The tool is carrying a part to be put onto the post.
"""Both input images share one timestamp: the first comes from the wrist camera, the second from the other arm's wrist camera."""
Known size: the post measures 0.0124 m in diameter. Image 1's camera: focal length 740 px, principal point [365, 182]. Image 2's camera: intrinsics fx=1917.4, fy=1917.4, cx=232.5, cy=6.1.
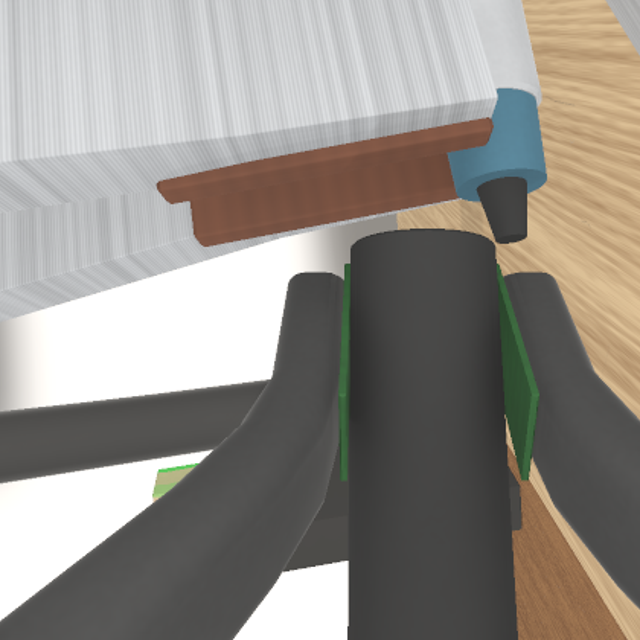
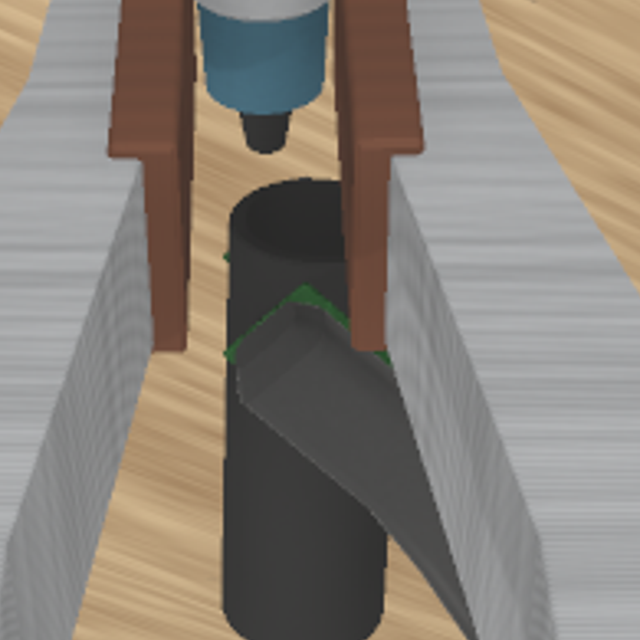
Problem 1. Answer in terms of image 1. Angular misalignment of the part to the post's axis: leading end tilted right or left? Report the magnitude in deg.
6° right
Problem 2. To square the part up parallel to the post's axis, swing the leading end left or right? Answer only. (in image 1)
Left
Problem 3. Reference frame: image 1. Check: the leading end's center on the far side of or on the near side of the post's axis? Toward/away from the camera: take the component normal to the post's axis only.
Near side
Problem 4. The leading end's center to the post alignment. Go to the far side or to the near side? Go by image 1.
Far side
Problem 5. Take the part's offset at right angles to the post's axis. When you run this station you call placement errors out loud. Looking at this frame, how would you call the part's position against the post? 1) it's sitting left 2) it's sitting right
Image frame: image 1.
1
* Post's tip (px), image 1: [511, 239]
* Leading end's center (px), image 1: [422, 246]
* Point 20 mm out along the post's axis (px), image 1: [543, 412]
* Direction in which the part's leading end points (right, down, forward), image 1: [0.00, -0.95, 0.32]
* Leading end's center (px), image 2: [318, 219]
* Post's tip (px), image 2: [265, 143]
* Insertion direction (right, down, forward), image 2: [-0.02, -0.87, -0.49]
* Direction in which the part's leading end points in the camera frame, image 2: [0.02, -0.92, -0.39]
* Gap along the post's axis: 1.0 mm
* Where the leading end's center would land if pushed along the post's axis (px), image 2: [318, 209]
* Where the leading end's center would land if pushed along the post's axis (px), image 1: [421, 237]
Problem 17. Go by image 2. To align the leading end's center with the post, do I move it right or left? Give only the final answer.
Left
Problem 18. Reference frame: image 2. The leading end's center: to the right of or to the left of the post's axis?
Right
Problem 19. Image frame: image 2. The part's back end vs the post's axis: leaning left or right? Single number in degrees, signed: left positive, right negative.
2
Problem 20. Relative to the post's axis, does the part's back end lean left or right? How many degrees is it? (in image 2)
2° left
